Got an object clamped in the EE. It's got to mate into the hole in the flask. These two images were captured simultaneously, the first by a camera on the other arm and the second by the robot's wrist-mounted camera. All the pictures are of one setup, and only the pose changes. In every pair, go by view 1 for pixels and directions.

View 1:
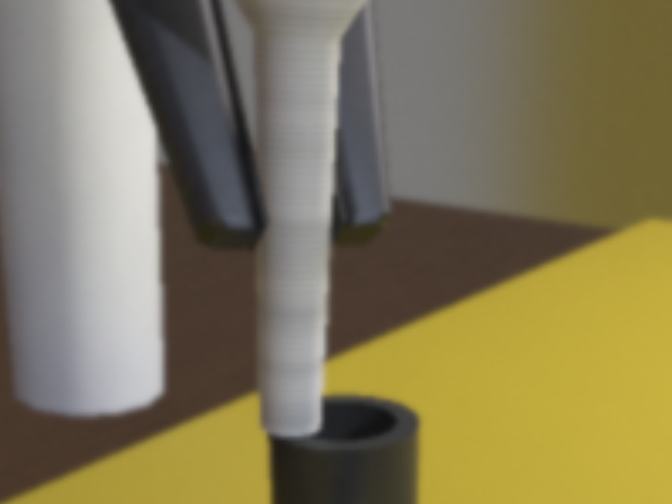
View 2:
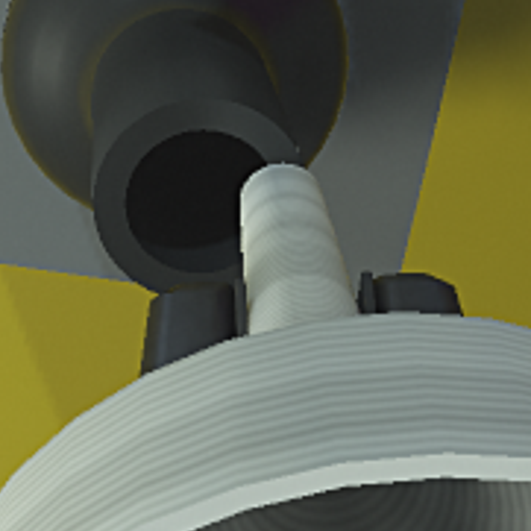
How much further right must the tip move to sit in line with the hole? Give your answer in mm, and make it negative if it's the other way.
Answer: 5.5
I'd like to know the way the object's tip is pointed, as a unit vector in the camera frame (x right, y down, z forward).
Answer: [-0.06, 0.90, 0.43]

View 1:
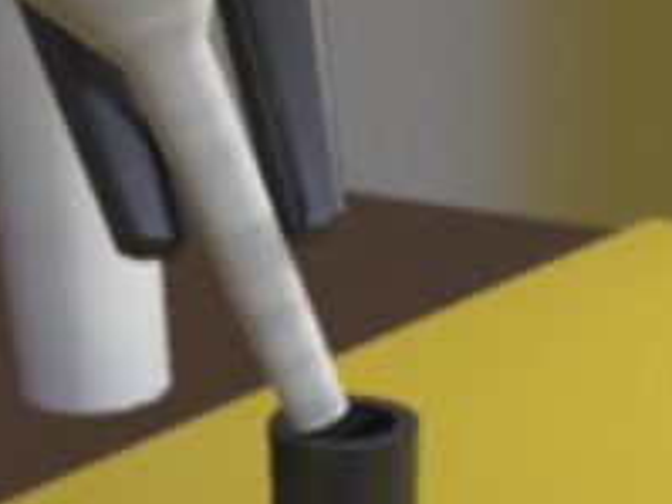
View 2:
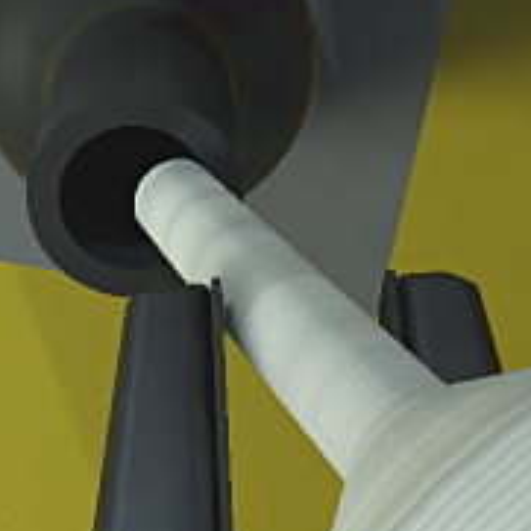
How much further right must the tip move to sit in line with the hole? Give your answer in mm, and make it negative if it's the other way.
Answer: 2.6
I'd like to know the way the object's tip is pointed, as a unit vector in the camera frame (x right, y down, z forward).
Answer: [0.32, 0.80, 0.51]

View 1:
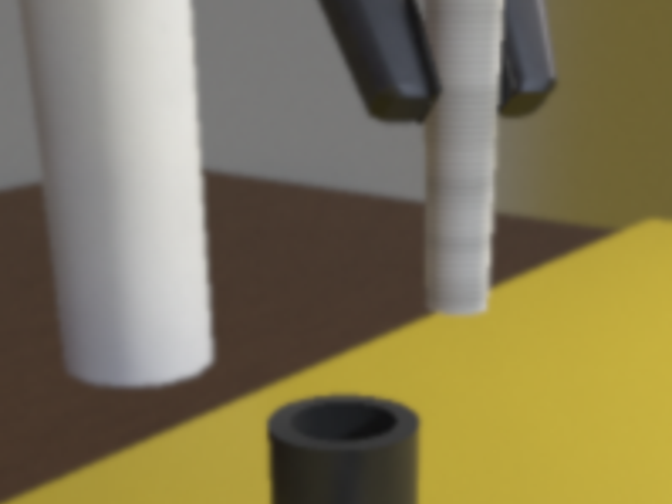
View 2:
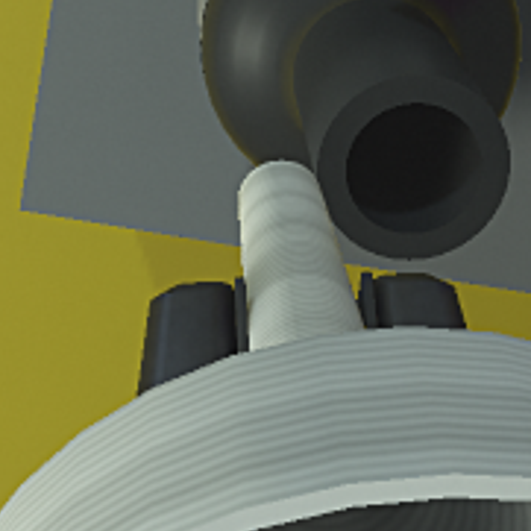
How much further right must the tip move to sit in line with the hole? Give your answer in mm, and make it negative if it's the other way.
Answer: -11.4
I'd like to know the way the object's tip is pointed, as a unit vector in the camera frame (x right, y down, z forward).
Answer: [-0.01, 0.90, 0.44]

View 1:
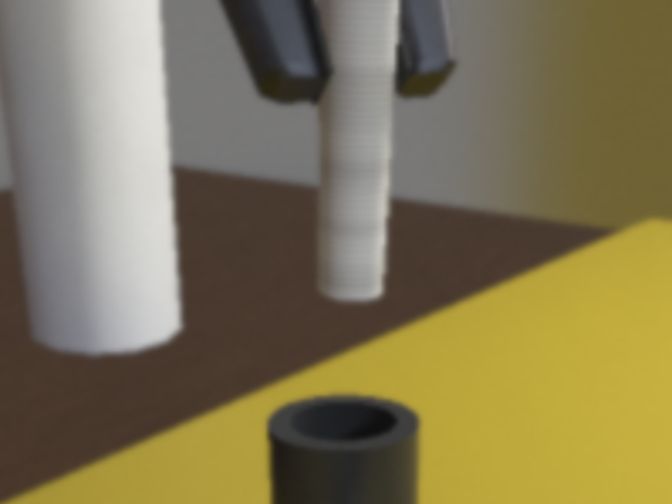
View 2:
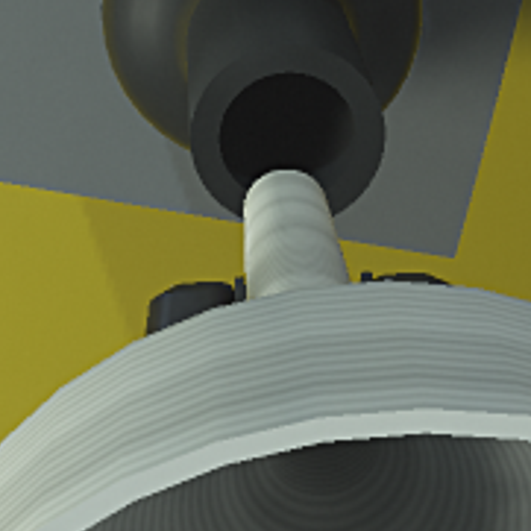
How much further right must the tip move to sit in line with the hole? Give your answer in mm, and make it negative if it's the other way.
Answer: -0.8
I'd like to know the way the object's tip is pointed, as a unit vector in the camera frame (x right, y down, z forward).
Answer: [-0.05, 0.87, 0.49]

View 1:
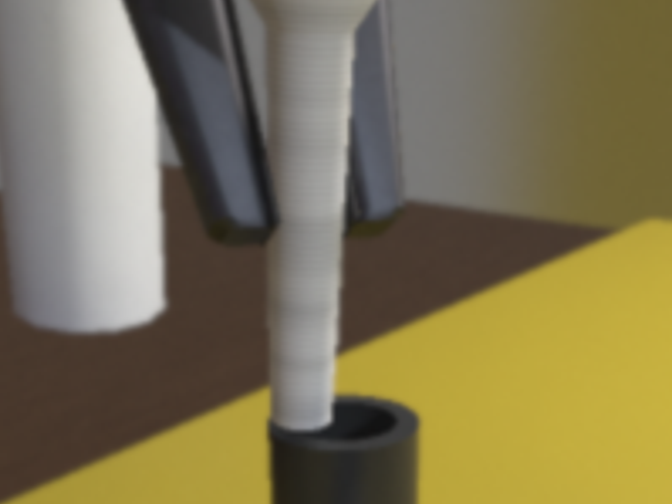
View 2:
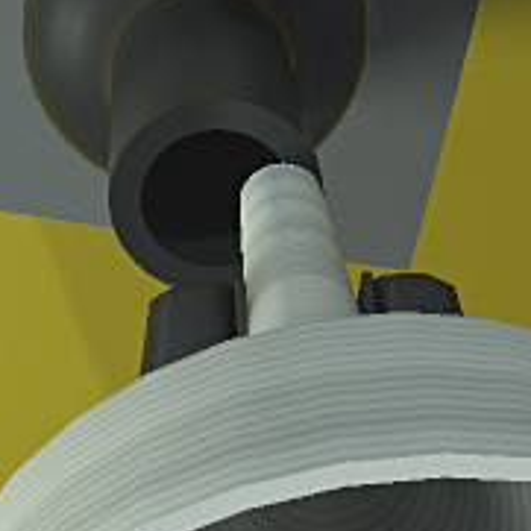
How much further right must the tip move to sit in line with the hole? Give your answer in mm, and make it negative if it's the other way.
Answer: 4.4
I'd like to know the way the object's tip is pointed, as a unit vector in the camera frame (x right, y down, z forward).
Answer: [-0.07, 0.86, 0.50]

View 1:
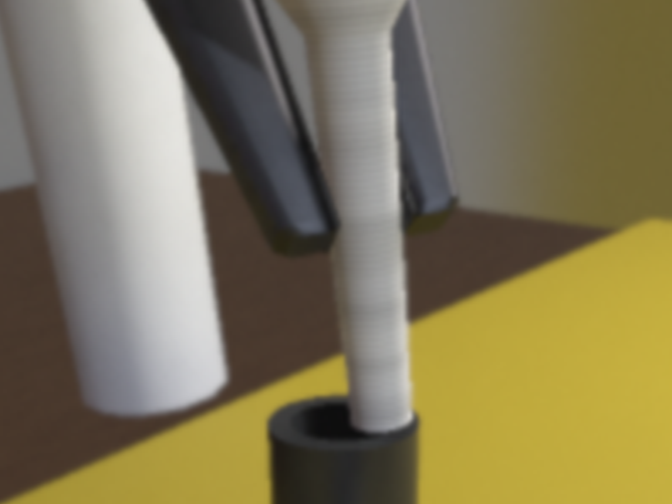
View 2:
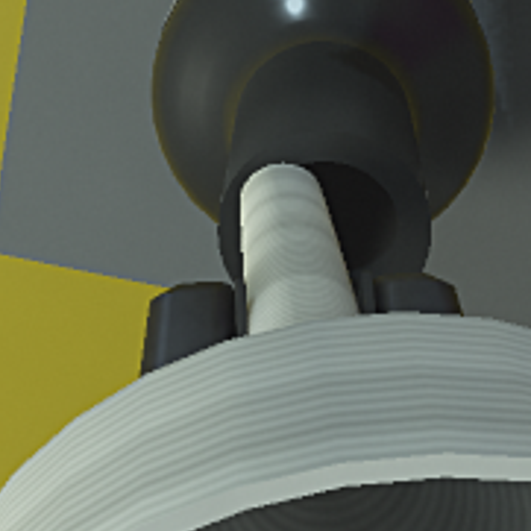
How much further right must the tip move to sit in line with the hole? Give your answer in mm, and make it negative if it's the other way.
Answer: -3.9
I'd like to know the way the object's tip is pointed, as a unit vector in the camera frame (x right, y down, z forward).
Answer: [0.07, 0.88, 0.46]
